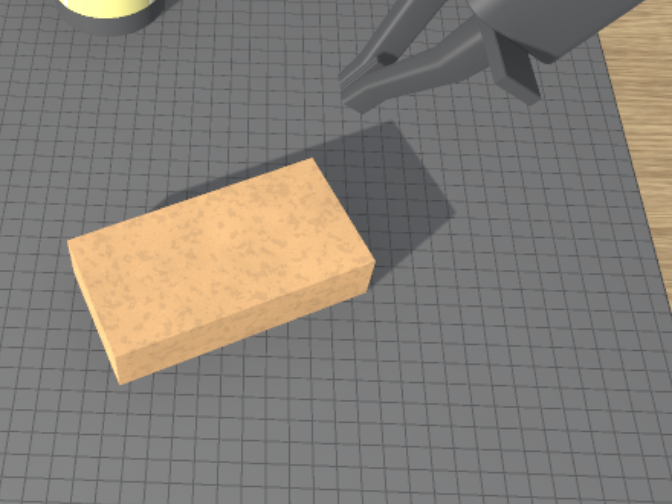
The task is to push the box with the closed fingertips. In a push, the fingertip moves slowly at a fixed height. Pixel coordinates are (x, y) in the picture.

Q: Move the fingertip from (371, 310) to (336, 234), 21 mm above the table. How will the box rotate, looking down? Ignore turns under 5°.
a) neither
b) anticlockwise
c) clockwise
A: b
